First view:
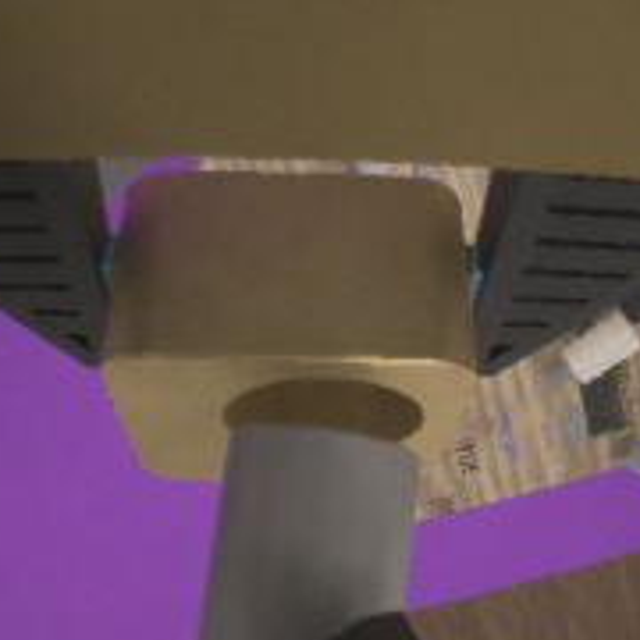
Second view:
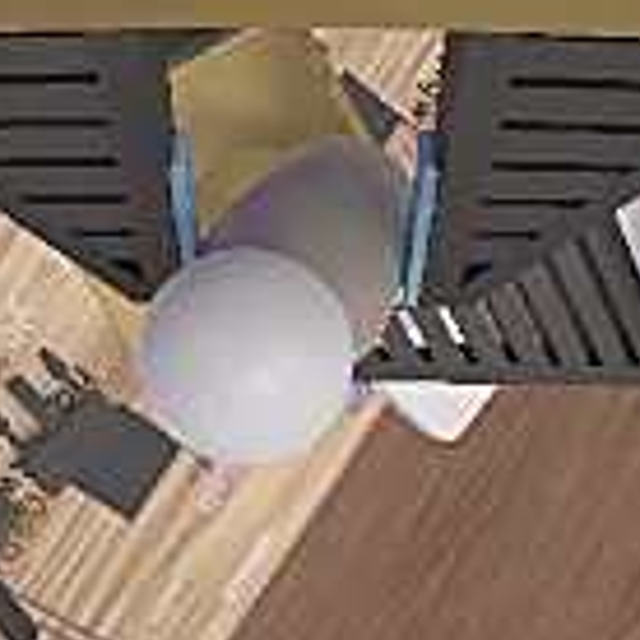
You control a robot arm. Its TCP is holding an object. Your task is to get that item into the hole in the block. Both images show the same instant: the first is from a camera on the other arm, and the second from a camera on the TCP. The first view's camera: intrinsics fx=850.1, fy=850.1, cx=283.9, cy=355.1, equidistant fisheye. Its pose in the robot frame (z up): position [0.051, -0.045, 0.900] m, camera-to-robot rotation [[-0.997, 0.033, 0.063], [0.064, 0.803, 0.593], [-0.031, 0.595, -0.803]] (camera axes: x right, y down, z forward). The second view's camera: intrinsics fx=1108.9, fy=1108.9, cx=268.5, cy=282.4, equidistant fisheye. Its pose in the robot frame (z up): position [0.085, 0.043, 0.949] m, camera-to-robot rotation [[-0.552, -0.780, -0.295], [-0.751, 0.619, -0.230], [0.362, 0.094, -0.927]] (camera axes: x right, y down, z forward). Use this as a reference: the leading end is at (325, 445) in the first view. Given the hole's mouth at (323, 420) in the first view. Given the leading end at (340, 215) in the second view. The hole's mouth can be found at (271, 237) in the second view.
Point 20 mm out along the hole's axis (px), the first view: (321, 617)
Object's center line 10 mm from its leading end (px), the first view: (309, 556)
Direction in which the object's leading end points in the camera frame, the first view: [0.14, -0.95, 0.29]
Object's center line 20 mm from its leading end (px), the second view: (300, 274)
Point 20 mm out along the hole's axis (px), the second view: (264, 302)
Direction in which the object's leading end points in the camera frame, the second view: [0.23, -0.31, 0.92]
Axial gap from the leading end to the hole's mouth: 5.9 mm
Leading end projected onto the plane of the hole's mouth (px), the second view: (338, 200)
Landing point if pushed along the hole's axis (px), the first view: (325, 385)
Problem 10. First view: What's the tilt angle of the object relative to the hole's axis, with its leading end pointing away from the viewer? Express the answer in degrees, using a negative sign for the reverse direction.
-9
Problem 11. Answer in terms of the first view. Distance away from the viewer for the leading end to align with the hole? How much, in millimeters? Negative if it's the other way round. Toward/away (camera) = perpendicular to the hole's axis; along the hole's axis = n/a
8.6
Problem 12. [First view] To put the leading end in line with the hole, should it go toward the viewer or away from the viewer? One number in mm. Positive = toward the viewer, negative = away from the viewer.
-8.6
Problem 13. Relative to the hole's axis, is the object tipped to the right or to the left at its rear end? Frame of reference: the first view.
Left
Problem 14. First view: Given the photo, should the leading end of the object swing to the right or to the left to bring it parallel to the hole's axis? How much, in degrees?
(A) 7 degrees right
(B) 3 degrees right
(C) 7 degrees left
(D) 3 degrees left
C
